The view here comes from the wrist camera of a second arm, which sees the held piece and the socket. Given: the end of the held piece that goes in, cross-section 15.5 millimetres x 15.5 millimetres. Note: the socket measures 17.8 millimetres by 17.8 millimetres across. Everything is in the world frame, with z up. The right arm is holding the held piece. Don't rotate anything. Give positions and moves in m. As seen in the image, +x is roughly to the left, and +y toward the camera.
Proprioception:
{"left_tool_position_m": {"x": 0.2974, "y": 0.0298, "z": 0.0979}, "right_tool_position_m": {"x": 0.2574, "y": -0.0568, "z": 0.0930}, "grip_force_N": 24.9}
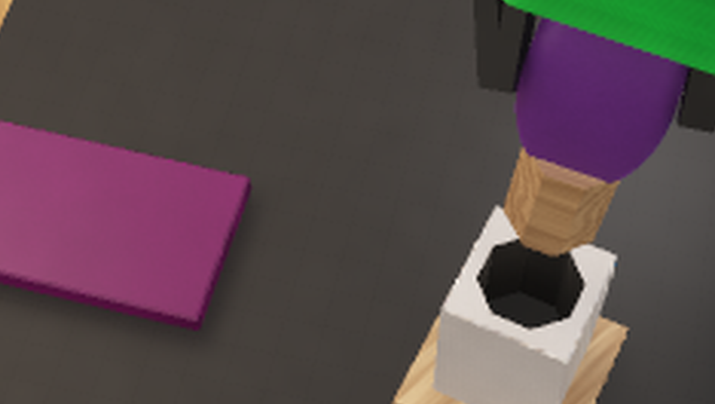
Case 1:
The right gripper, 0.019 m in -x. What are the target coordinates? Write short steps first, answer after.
Now at {"x": 0.2574, "y": -0.0568, "z": 0.0930}
Move by {"x": -0.0190, "y": 0.0000, "z": 0.0000}
x: 0.2574 - 0.0190 = 0.2384
y: -0.0568 + 0.0000 = -0.0568
z: 0.0930 + 0.0000 = 0.0930
Answer: {"x": 0.2384, "y": -0.0568, "z": 0.0930}

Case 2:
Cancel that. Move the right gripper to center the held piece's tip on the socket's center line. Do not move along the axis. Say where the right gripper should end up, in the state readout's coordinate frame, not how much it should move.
{"x": 0.2585, "y": -0.0543, "z": 0.0930}
